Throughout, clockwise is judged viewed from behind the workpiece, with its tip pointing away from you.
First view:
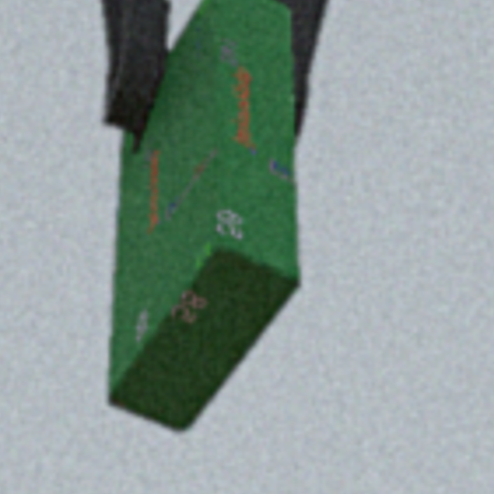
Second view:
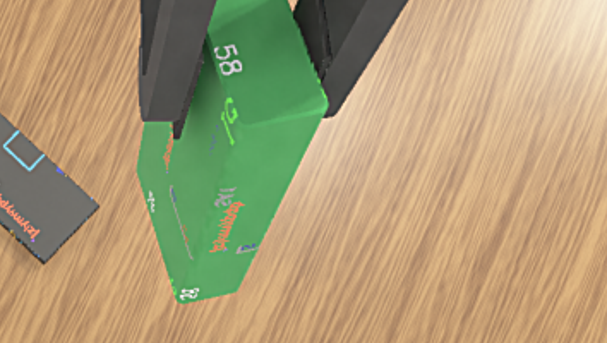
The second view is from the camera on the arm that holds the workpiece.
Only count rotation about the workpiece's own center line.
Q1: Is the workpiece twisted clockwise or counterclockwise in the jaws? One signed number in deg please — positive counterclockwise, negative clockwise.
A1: +12
